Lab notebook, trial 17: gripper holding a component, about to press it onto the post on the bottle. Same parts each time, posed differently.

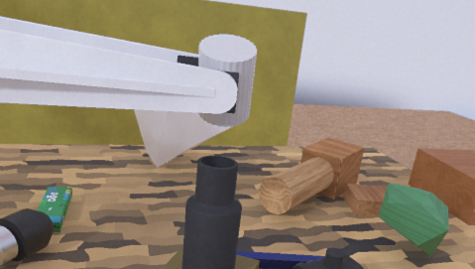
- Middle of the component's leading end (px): [223, 111]
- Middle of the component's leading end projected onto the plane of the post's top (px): [220, 145]
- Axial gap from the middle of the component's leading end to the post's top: 15 mm

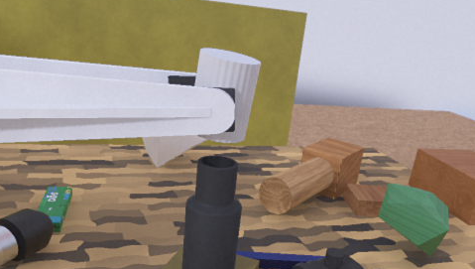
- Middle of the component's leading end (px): [216, 132]
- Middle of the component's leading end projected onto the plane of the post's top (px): [214, 160]
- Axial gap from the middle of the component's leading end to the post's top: 11 mm

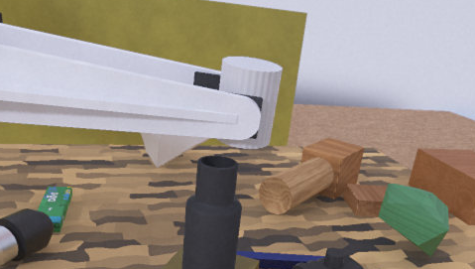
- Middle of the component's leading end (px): [242, 138]
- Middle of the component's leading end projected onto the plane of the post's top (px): [239, 161]
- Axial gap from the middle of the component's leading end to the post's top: 9 mm

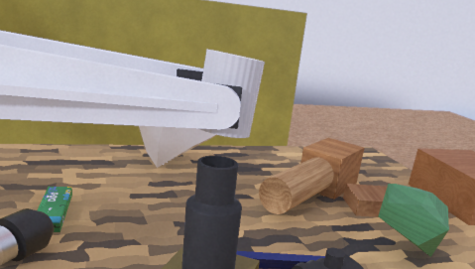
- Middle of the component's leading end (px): [222, 130]
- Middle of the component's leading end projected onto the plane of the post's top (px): [219, 157]
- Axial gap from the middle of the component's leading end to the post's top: 11 mm

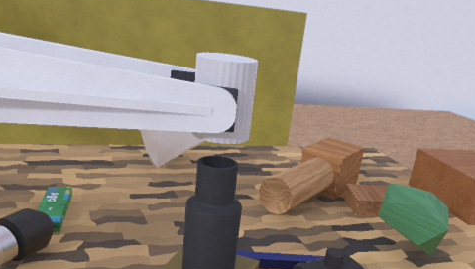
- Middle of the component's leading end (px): [220, 135]
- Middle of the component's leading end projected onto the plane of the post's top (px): [218, 161]
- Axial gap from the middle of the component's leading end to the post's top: 11 mm

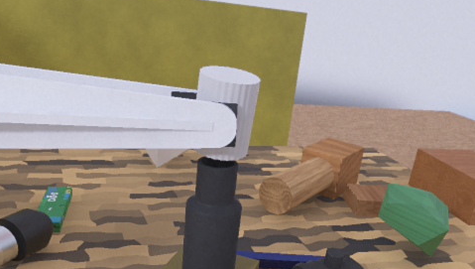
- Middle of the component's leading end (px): [219, 148]
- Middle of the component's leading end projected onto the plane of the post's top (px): [218, 161]
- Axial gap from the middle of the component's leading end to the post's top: 5 mm

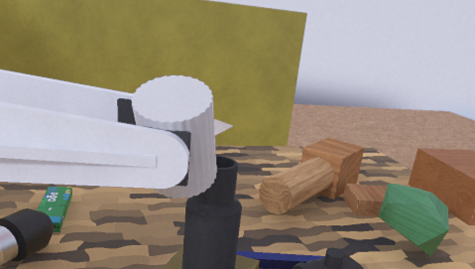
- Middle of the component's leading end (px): [182, 173]
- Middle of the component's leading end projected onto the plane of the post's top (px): [181, 191]
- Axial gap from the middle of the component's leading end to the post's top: 6 mm

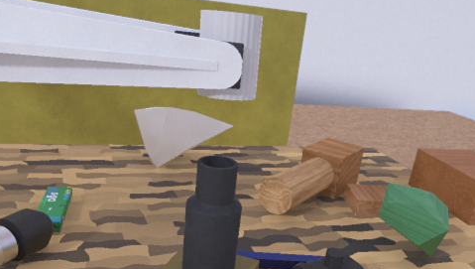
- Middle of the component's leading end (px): [226, 95]
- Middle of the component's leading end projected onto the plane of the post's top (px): [220, 159]
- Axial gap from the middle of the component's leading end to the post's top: 25 mm
